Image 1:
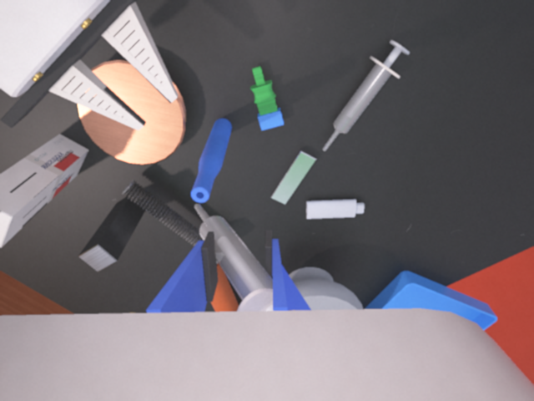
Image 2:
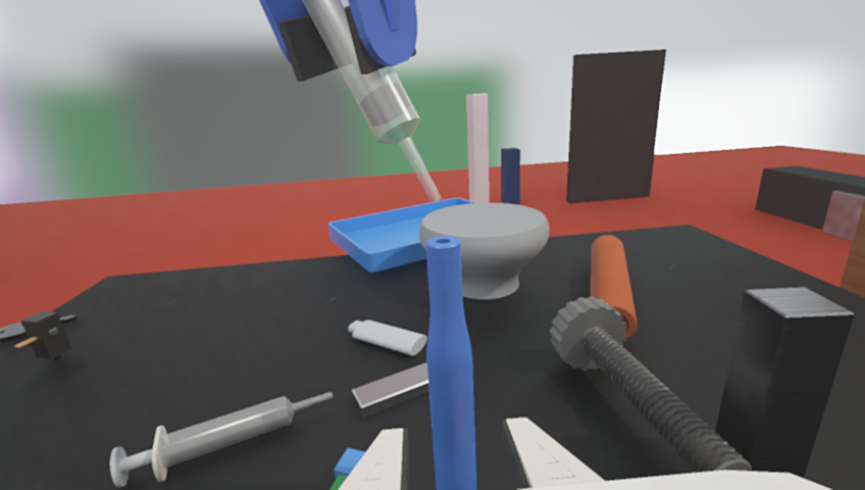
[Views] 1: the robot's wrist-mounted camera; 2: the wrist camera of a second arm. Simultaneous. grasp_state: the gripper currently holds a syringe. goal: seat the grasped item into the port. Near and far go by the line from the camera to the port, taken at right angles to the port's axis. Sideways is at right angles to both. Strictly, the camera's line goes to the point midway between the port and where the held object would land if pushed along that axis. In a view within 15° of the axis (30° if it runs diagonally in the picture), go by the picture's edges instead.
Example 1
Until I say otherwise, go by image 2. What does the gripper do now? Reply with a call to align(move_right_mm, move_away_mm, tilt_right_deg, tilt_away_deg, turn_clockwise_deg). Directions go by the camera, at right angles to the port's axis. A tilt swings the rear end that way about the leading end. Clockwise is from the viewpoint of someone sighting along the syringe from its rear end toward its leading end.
align(1.2, 0.3, 25, -17, 0)
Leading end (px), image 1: [197, 206]
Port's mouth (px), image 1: [200, 195]
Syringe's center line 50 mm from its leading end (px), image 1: [240, 265]
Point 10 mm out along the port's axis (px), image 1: [196, 205]
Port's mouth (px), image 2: [443, 241]
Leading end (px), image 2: [436, 200]
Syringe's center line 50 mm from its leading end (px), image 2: [349, 37]
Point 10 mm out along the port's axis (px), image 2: [441, 207]
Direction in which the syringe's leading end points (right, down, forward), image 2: [0.47, 0.88, 0.04]
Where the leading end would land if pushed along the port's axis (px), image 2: [439, 241]
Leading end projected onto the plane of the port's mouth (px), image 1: [201, 193]
